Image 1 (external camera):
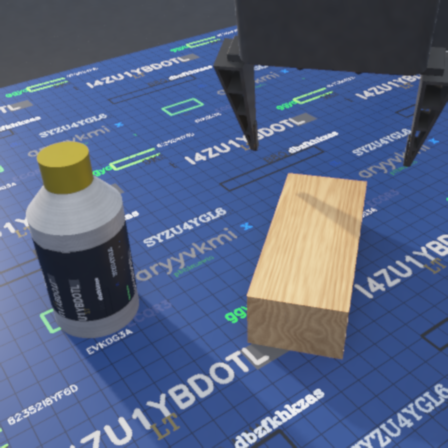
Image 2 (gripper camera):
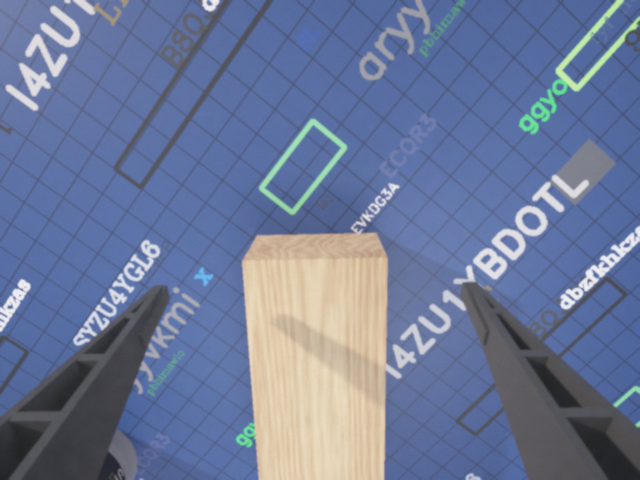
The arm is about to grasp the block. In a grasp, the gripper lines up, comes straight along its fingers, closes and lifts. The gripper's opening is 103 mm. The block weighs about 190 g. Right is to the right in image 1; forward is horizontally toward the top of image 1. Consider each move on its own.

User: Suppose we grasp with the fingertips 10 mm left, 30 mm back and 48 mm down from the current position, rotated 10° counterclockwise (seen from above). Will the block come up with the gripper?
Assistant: Yes

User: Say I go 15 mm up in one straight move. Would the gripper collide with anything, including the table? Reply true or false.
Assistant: false

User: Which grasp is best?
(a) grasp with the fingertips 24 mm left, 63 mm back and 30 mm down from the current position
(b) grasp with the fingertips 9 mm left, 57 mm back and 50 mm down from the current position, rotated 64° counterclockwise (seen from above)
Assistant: (a)

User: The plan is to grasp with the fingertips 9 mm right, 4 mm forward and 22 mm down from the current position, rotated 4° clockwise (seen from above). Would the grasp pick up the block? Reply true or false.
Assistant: false

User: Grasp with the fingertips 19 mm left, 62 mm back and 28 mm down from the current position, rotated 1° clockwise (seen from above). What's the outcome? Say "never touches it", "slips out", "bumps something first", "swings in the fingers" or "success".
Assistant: success

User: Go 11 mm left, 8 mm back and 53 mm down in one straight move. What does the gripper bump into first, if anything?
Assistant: Nothing

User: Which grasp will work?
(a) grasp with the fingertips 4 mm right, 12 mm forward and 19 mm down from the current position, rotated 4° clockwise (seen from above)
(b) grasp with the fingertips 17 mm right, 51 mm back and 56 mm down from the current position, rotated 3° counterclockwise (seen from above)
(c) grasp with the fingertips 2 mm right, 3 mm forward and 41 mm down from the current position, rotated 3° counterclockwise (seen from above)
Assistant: (c)

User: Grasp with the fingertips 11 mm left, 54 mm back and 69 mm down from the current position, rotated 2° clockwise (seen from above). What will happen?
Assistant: A finger hits the table on the way in.

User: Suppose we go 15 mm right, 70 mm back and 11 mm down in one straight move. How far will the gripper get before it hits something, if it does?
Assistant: All the way

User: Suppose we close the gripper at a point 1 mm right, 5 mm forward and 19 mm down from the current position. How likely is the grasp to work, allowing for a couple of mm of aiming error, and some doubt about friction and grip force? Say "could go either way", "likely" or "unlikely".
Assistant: could go either way
